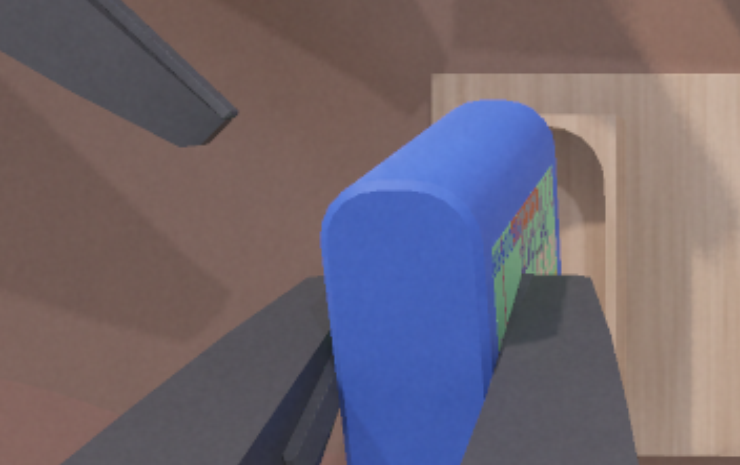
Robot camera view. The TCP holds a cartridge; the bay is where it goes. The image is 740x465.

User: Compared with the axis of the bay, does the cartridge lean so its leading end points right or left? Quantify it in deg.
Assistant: left, 2 degrees
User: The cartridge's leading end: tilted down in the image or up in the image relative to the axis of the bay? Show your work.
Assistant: Leading end at x=503, y=237
50 mm back along its center line: x=422, y=353
If it were straight, that would be at x=401, y=248
The difference has a component of 105.9 px down in the image
At about 8.45 px/mm, that's 105.9 / 8.45 = 12.5 mm
Its back end leans asin(12.5 / 50) = 14° that way, so its leading end points up in the image
Answer: up
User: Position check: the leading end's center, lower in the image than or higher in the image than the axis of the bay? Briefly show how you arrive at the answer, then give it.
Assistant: Leading end at x=503, y=237, bay at x=537, y=269
Gap along the axis ≈ 19.0 mm
Pushed straight in, it lands at x=529, y=234
Its miss has a component of 34.3 px up in the image
Scale that way ≈ 5.7 px/mm
Offset = 34.3 / 5.7 = 6.0 mm
Answer: higher
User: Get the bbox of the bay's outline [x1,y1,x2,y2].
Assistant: [468, 125, 605, 410]
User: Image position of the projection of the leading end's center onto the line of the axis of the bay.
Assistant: x=512, y=275
